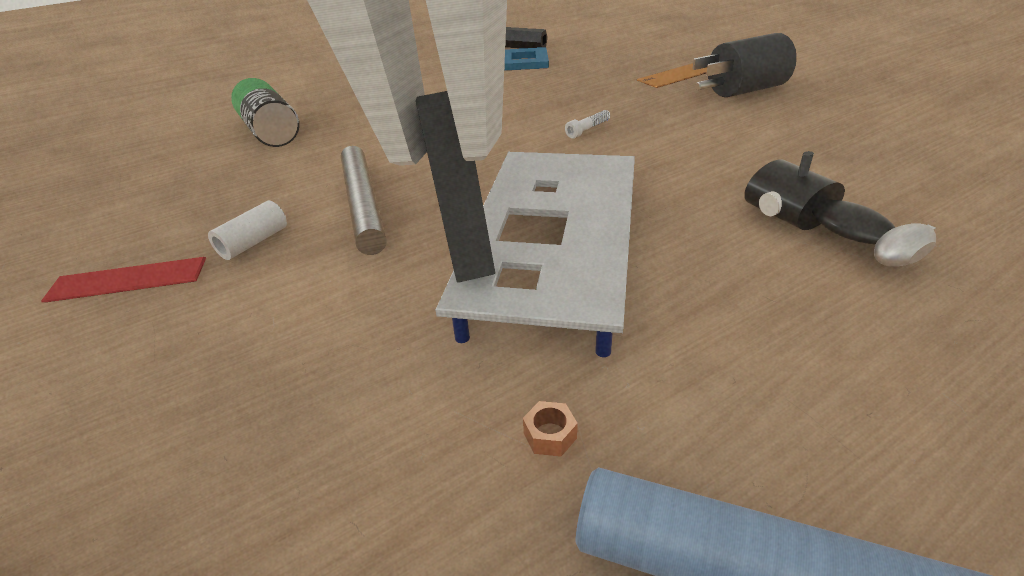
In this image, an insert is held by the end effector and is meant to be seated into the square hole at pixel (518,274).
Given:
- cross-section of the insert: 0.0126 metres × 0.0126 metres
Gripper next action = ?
Swing the insert's upper end 5° to the right and 6° nearer to the camera, pivoting on its tip. Roll it 23° clockwise, as seen from its upper end. Move the insert 1.45 cm to the right and 0.10 cm further from the camera. Then push it straight in.
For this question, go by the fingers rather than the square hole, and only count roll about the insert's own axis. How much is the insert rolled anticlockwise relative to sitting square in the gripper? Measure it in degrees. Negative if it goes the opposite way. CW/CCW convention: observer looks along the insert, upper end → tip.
+23
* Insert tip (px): [473, 270]
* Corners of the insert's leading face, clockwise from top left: [454, 266], [487, 258], [493, 274], [459, 282]
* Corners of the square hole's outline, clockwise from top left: [501, 260], [542, 263], [535, 288], [493, 285]
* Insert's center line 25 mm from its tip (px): [459, 199]
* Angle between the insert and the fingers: 0°
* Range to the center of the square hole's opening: 19.3 cm
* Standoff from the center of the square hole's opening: 0.39 cm
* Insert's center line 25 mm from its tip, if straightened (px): [466, 202]
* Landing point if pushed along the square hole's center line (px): [474, 279]
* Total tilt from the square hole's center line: 8°
